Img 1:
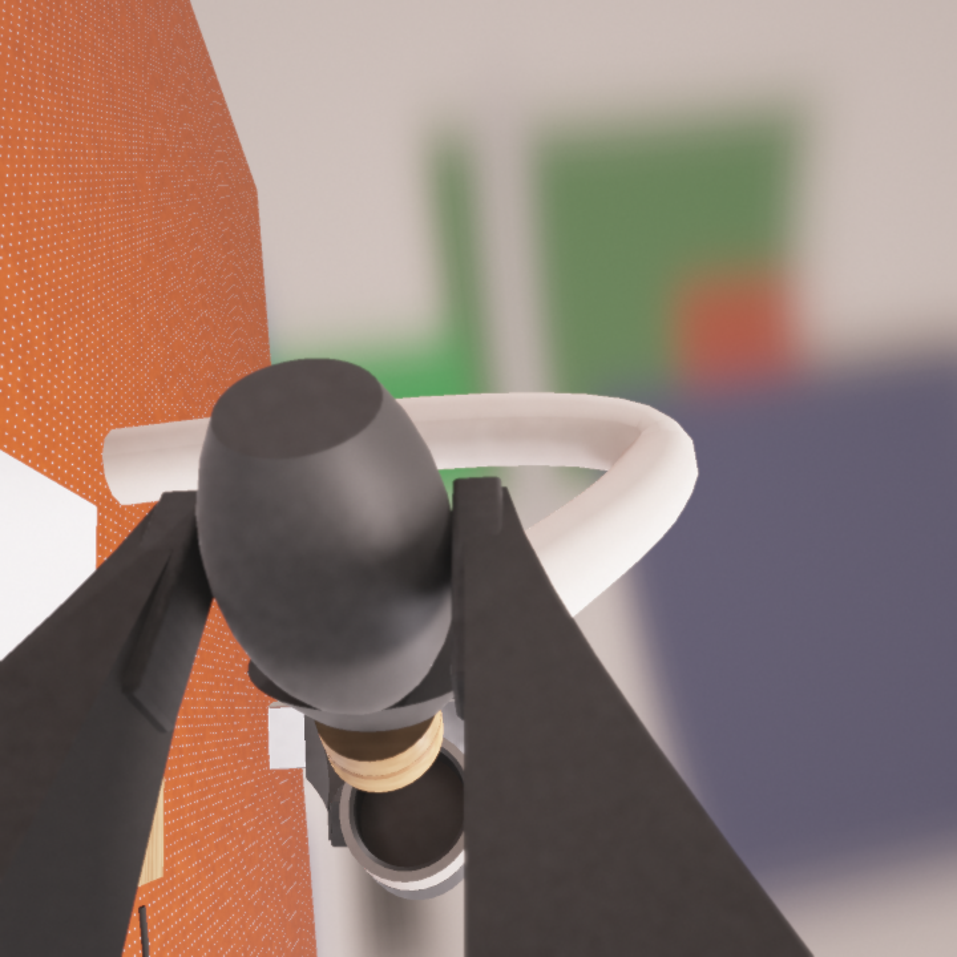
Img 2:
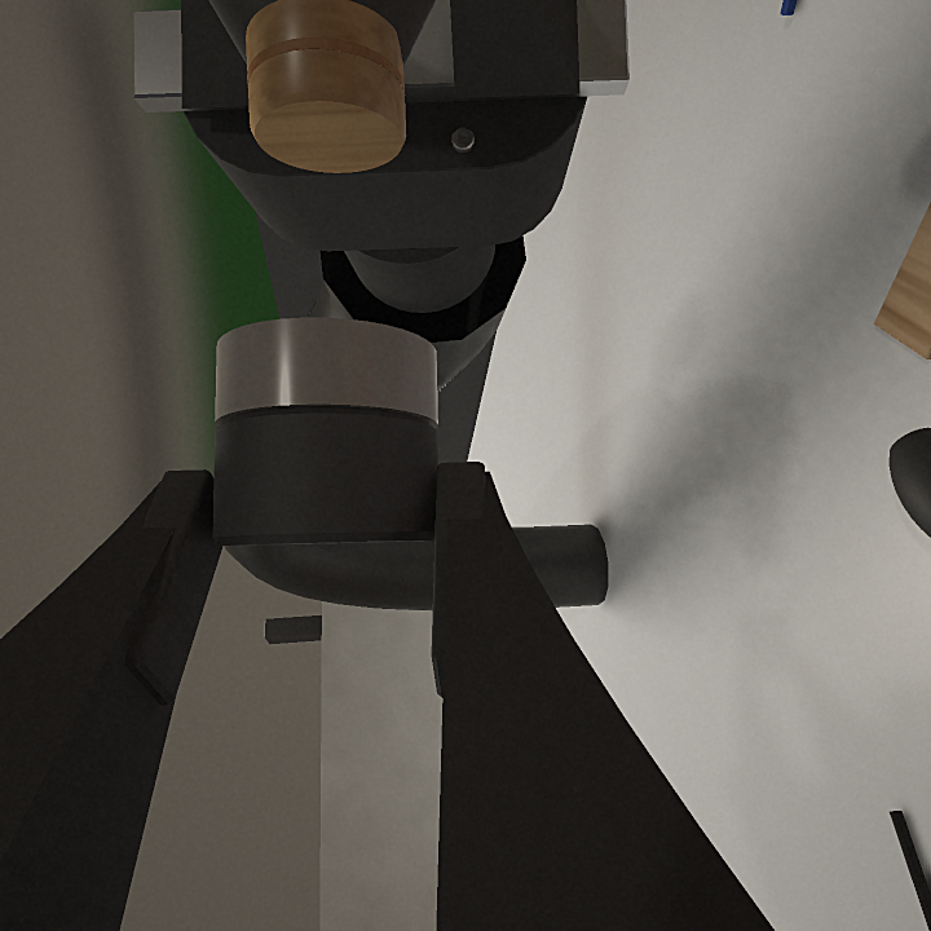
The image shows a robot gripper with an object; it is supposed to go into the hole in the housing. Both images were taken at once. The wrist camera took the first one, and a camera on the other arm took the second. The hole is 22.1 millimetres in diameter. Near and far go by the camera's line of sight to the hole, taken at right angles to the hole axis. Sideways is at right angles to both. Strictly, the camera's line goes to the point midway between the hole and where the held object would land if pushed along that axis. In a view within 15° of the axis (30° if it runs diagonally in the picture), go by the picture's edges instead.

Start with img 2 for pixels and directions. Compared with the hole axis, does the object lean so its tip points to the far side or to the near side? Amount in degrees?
far side, 8°

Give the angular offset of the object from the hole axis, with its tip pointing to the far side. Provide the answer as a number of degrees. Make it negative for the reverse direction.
8

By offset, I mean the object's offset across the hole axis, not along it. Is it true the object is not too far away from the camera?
Yes

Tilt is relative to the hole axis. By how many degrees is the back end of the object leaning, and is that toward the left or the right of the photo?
2°, toward the left.

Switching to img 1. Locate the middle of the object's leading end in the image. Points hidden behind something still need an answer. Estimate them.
(385, 734)

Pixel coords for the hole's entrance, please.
(409, 801)

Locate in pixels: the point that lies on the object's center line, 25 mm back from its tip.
(363, 651)

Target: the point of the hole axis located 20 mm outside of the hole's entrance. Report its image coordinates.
(395, 771)

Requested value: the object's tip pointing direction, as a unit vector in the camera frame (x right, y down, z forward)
[0.03, 0.74, 0.68]

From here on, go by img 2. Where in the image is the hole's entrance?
(330, 354)

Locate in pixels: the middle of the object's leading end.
(330, 141)

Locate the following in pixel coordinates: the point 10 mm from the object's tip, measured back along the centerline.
(326, 61)

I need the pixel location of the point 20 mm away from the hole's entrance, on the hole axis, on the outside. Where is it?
(330, 207)

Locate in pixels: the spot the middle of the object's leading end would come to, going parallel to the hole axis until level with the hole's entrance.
(330, 345)

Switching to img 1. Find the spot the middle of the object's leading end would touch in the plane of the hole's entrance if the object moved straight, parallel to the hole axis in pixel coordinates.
(405, 779)

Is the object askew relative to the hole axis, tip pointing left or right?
left
